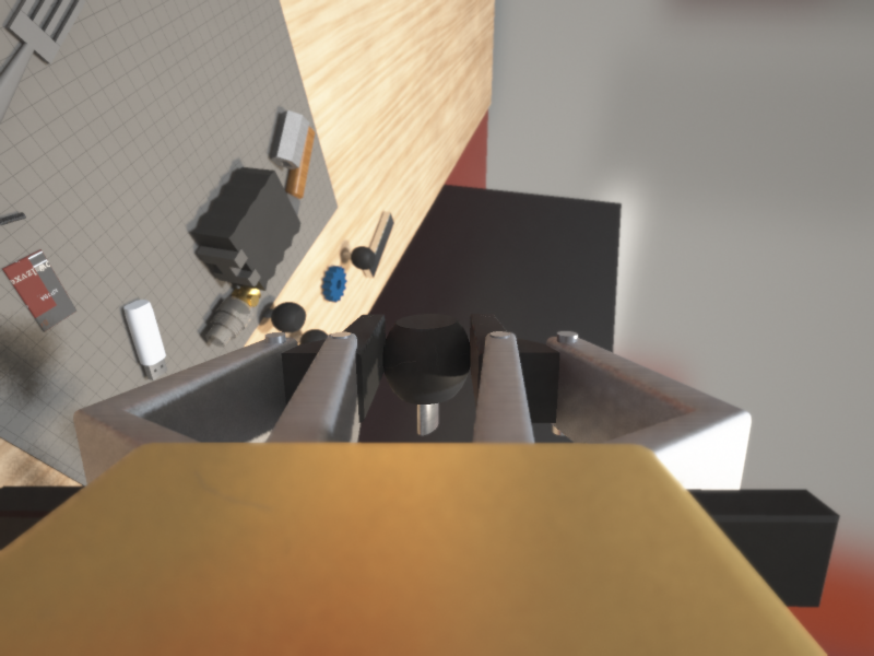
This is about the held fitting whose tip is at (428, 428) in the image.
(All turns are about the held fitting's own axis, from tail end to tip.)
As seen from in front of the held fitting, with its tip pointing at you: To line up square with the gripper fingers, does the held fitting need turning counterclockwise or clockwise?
clockwise
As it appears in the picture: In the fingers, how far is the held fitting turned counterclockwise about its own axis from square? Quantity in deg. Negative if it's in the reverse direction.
-24
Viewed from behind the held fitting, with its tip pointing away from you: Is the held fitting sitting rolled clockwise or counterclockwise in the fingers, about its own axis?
clockwise
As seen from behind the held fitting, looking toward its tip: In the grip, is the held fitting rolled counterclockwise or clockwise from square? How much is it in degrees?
clockwise, 24°
